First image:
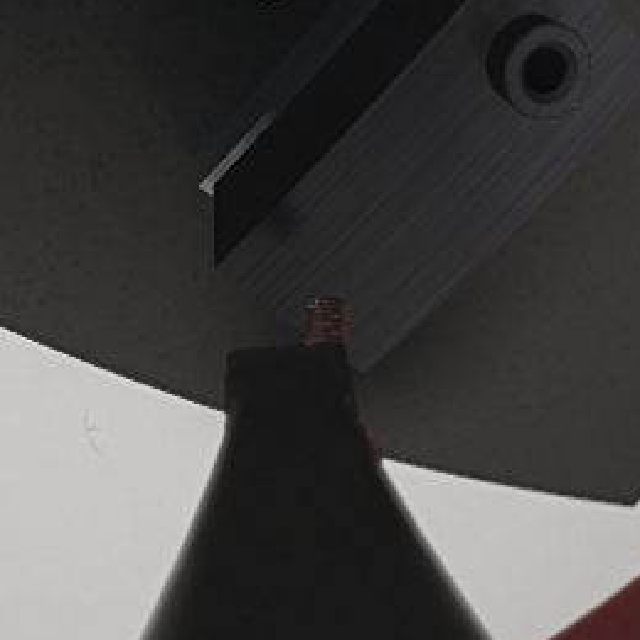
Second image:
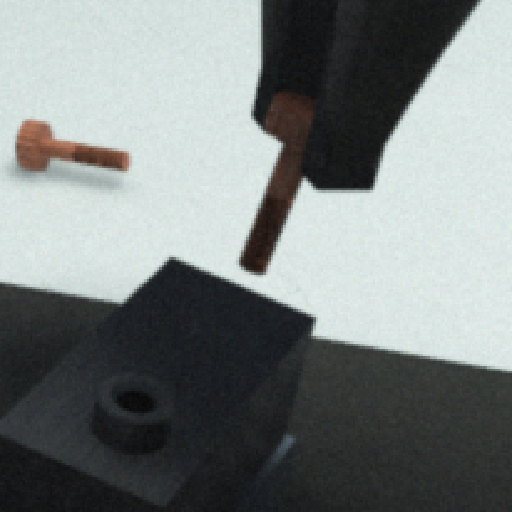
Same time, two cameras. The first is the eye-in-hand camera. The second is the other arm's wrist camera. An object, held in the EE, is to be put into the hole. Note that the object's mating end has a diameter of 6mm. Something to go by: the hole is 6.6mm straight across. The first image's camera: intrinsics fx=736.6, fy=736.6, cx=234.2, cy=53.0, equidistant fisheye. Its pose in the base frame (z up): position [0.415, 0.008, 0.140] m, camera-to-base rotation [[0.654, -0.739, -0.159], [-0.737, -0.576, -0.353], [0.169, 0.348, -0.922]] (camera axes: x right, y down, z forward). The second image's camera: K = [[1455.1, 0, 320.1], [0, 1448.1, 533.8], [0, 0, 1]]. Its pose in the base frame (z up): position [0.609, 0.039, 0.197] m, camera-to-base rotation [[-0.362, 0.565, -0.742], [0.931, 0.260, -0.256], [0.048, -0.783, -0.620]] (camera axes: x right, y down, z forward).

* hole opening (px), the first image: [549, 73]
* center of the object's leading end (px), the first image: [329, 311]
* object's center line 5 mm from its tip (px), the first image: [327, 334]
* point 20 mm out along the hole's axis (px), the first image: [622, 119]
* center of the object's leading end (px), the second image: [251, 267]
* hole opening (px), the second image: [136, 396]
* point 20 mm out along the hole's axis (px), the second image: [154, 298]
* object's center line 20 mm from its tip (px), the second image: [289, 172]
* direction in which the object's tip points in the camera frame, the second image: [-0.36, 0.77, 0.52]
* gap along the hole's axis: 4 mm
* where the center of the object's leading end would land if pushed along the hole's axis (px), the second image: [247, 285]
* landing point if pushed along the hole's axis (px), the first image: [325, 295]

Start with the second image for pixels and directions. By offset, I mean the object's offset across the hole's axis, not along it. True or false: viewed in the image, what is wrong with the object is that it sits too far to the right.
True

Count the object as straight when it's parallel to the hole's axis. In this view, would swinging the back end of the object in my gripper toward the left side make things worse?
No

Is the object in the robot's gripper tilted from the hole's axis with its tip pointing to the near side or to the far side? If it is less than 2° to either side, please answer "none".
near side

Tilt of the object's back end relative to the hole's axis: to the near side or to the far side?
far side

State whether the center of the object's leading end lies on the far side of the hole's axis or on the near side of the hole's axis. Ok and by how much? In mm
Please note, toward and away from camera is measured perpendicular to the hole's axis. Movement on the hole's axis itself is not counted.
41 mm to the far side

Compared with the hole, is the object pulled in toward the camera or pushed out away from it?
Pushed out
